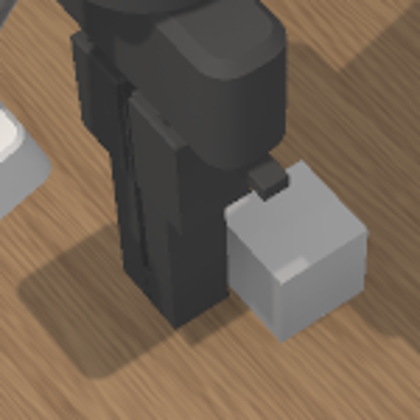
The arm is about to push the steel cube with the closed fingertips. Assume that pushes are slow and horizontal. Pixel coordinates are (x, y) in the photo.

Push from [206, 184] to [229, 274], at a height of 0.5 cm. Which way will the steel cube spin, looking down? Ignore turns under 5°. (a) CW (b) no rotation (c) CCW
c
